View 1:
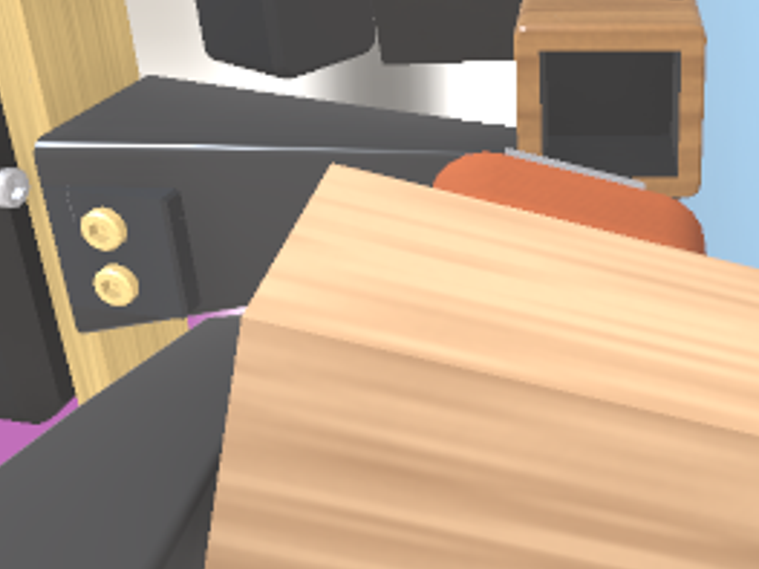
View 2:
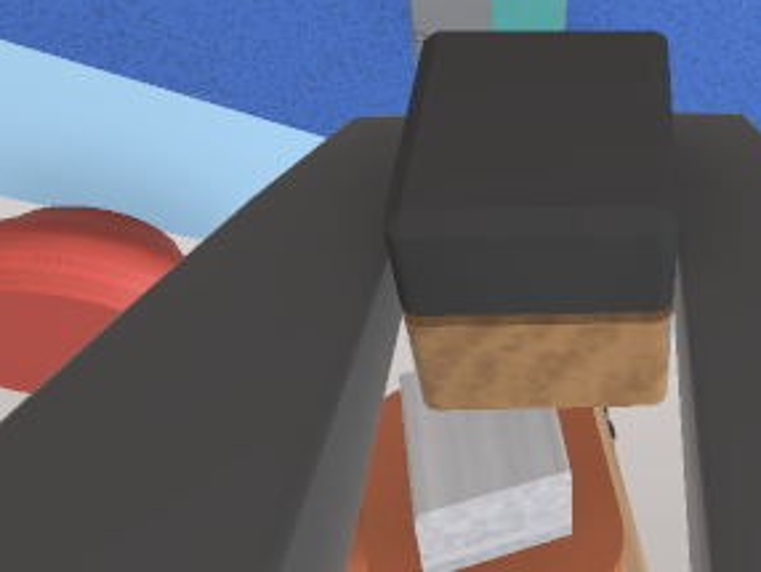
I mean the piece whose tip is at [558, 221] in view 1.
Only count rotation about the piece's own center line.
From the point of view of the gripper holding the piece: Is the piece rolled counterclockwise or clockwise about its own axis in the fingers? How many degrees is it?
clockwise, 15 deg
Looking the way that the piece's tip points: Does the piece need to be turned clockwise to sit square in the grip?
no
